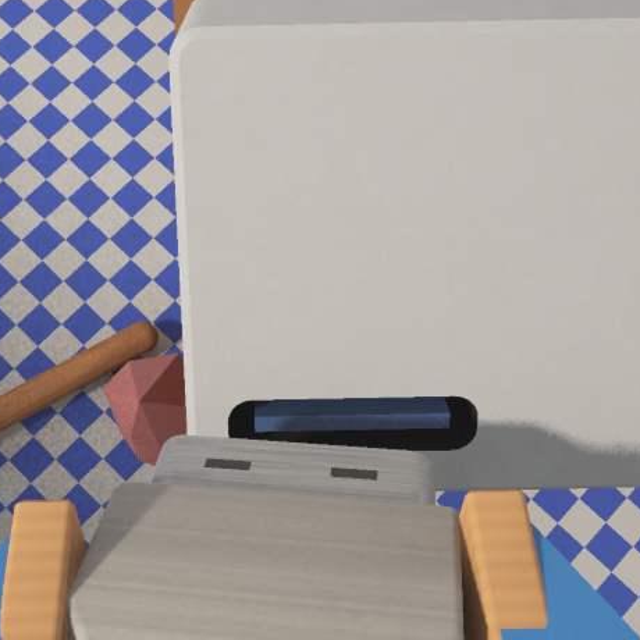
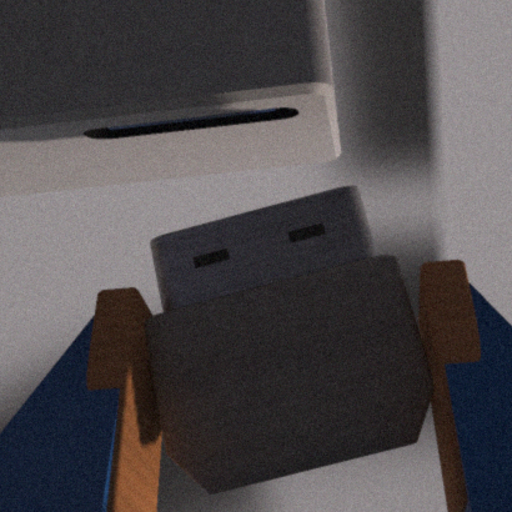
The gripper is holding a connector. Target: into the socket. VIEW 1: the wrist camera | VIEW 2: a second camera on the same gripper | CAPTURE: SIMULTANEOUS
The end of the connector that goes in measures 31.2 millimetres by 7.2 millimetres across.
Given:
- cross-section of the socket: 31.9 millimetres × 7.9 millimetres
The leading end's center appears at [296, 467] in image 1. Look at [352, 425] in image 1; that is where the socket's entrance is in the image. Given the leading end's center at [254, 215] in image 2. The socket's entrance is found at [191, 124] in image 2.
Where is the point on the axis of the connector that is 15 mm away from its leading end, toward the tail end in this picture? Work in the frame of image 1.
[278, 556]
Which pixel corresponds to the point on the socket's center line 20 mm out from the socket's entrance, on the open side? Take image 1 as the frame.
[369, 513]
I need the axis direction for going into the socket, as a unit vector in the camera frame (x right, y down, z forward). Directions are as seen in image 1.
[-0.01, -0.38, 0.93]
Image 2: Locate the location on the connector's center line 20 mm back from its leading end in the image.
[287, 354]
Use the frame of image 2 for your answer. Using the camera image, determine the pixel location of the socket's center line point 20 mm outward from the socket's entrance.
[201, 261]
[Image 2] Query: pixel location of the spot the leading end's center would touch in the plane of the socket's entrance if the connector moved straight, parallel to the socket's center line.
[246, 121]
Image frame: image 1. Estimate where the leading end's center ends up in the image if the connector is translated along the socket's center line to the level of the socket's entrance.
[291, 409]
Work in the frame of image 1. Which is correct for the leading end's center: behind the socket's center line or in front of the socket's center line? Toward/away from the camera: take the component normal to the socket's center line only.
in front
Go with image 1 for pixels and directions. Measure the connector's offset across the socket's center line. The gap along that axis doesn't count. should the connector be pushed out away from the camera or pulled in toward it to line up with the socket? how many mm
pushed out away from the camera, 3.4 mm
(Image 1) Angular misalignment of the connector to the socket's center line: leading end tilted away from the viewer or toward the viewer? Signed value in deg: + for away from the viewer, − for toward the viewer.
-4.8
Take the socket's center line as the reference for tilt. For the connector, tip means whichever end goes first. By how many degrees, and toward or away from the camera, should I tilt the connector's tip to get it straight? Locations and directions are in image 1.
4.8 degrees, away from the camera.
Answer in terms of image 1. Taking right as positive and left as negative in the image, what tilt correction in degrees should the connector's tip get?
-9.8°
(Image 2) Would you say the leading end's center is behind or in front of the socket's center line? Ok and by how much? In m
0.0012 m behind
